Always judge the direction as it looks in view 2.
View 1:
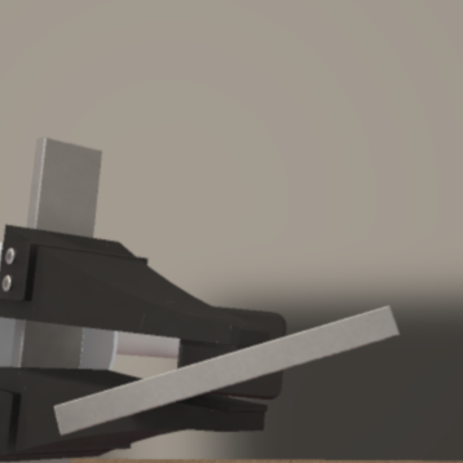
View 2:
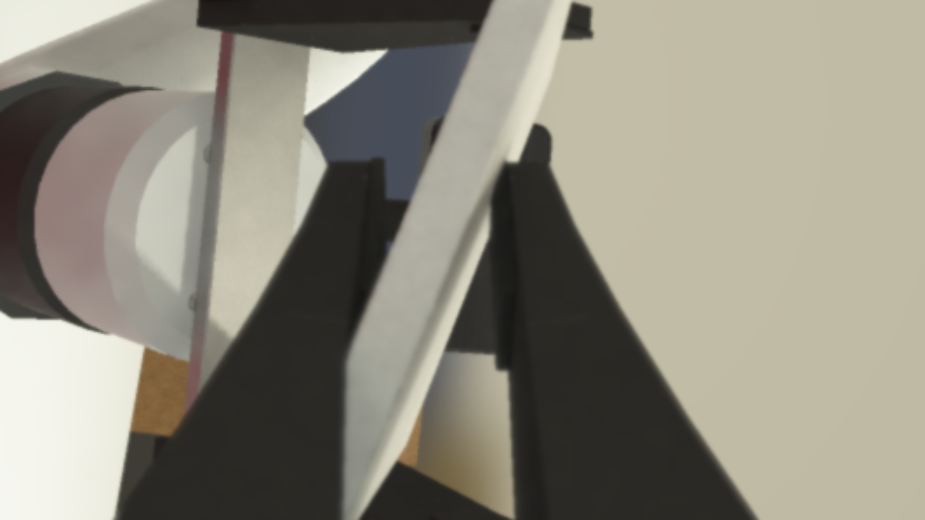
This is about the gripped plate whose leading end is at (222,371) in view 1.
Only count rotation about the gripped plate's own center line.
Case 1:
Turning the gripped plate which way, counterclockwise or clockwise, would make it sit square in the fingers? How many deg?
22° counterclockwise
